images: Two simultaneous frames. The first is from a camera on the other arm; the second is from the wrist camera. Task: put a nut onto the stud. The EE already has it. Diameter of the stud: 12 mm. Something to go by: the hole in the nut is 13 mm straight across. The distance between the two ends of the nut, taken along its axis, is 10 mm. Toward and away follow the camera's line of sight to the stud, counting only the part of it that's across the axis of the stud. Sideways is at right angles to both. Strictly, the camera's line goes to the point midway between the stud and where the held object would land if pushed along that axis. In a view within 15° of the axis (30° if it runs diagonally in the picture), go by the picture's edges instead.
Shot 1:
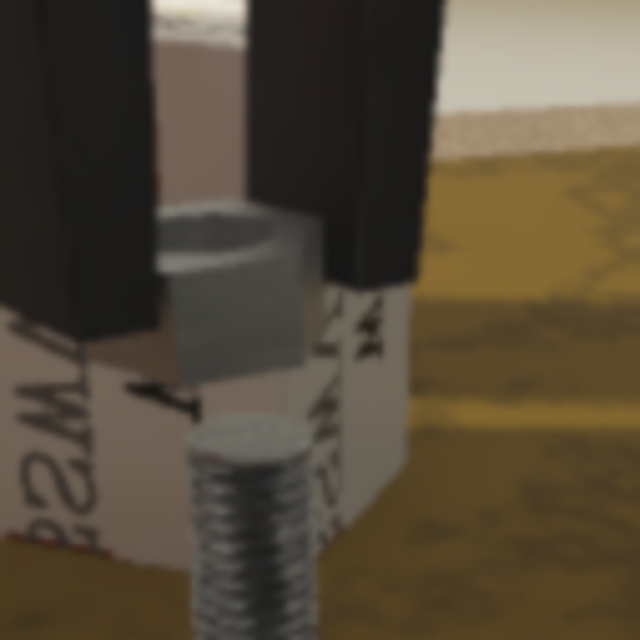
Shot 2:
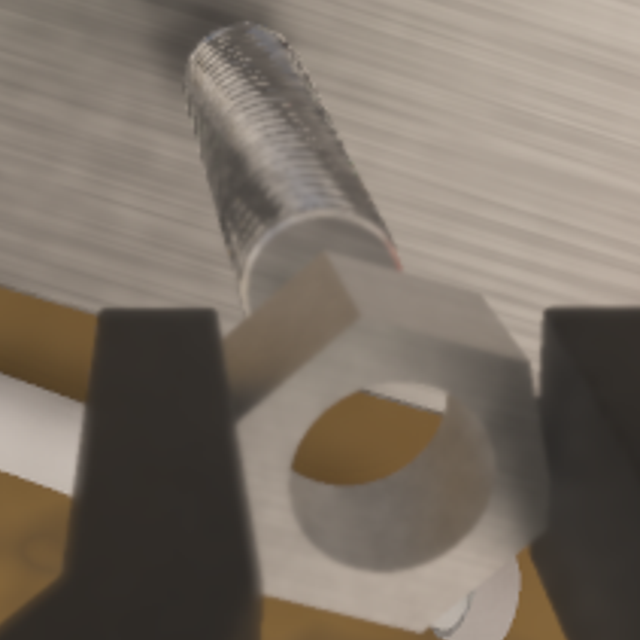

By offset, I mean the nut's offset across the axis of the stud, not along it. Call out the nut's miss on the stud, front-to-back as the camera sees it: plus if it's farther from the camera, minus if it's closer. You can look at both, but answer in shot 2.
+4.5 mm
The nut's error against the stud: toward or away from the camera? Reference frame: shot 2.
Away
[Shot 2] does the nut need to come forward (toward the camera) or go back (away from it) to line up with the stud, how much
forward, 4.5 mm
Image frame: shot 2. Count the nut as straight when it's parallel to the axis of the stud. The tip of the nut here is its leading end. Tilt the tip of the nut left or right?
Right
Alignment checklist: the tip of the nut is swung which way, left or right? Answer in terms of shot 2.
left
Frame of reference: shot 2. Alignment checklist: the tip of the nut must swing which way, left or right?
right
